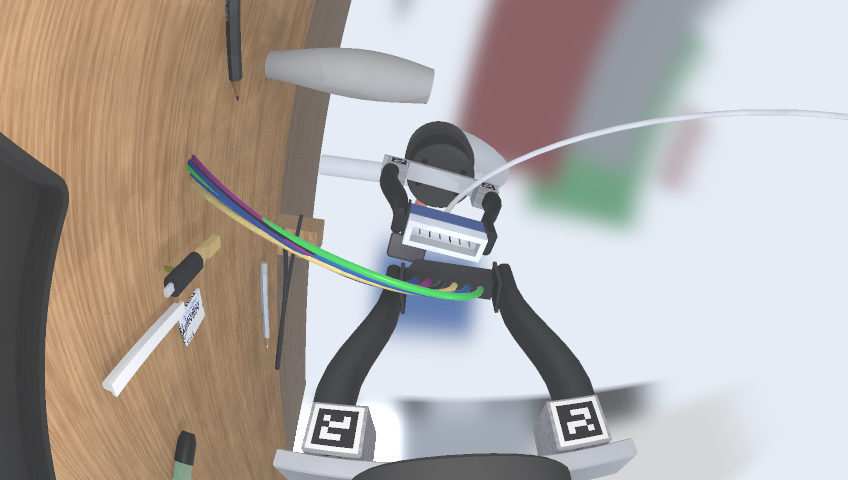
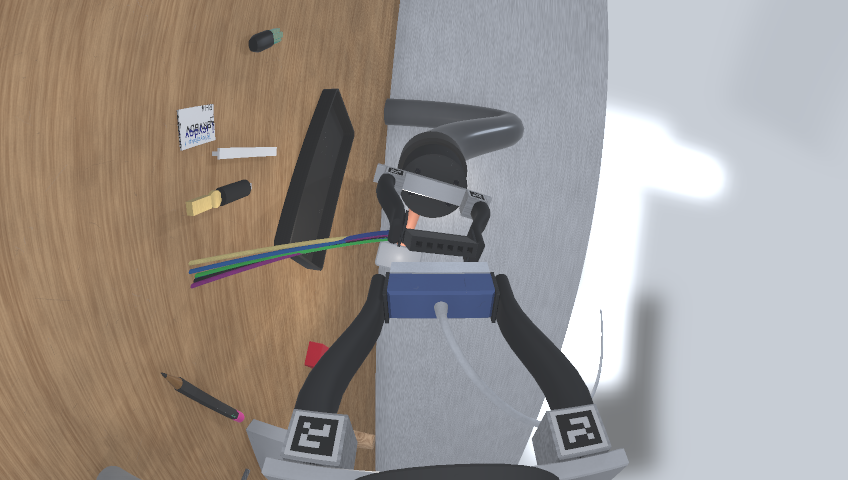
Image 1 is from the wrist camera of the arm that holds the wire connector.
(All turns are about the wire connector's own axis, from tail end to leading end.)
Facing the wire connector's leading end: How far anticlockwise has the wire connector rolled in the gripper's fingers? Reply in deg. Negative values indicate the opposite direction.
6
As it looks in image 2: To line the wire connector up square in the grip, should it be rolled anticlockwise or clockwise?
Clockwise
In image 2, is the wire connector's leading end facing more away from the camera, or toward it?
Toward
